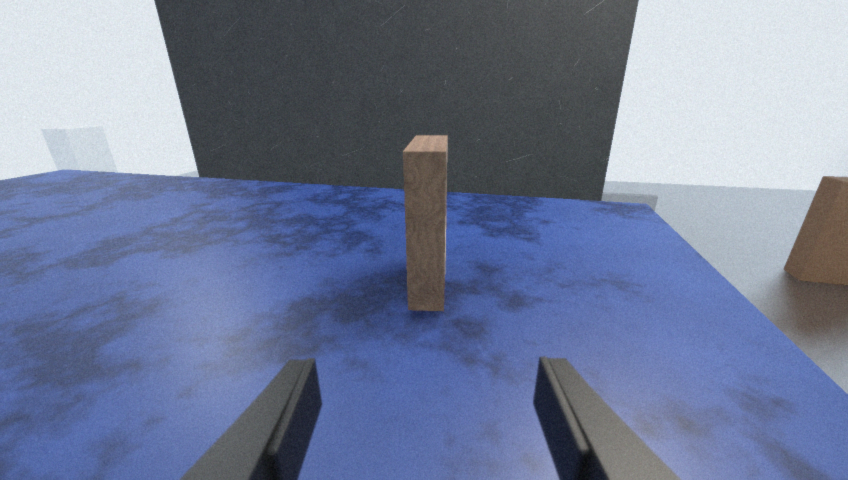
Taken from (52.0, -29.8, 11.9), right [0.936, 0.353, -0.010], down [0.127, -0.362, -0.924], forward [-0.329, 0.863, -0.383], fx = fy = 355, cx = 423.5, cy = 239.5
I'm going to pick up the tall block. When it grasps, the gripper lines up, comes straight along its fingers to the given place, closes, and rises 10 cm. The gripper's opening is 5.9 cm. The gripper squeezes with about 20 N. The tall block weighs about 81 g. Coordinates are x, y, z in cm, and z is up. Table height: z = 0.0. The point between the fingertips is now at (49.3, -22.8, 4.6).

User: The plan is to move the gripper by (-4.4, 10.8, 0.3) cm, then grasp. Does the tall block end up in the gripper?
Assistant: Yes.
